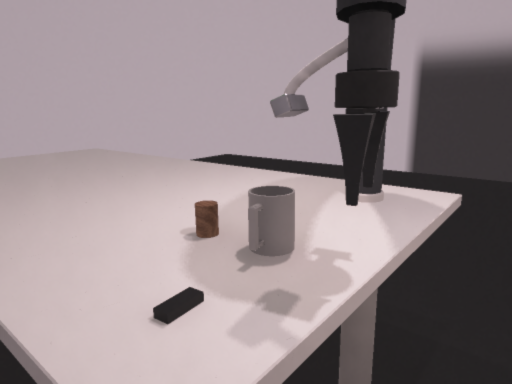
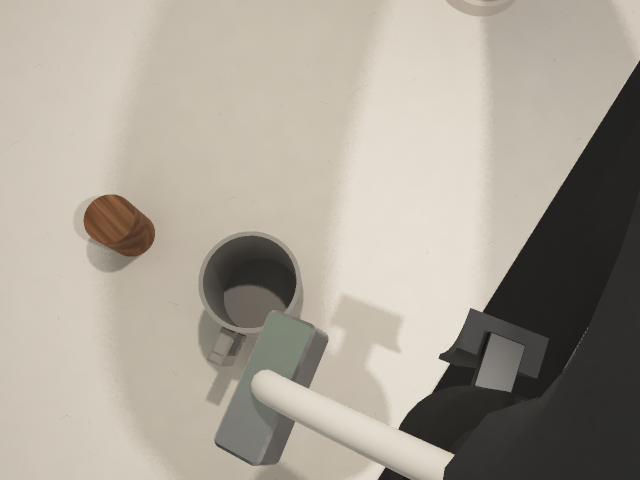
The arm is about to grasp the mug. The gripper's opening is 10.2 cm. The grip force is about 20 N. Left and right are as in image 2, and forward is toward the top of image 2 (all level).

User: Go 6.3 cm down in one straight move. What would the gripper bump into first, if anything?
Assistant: Nothing
